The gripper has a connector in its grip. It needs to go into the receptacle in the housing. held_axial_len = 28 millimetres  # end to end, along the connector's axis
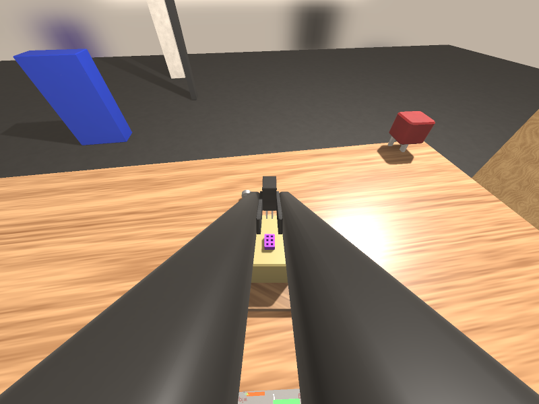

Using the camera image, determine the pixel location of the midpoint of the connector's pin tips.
(269, 214)
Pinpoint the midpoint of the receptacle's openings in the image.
(269, 240)
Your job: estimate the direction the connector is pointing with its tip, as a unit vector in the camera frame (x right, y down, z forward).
[0.00, 0.71, 0.70]
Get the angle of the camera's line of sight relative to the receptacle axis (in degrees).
32°
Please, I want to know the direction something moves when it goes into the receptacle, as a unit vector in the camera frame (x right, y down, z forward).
[0.00, 0.68, 0.74]
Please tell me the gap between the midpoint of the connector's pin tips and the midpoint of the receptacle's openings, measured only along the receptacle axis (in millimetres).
31 mm
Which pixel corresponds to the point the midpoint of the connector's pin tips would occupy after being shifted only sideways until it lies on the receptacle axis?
(269, 215)
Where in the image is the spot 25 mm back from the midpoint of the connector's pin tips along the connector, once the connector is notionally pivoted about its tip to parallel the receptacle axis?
(269, 186)
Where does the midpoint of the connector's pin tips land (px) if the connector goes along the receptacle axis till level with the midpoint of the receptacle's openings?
(269, 239)
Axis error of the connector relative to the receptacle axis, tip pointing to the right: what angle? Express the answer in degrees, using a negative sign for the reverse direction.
0
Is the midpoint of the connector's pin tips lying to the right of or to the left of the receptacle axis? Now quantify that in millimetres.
0 mm
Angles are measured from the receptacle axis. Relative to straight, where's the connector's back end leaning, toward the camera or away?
It's leaning away from the camera.
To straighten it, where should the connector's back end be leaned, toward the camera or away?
It should be leaned toward the camera.
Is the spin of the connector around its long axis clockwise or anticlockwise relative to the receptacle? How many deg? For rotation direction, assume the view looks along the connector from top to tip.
0°
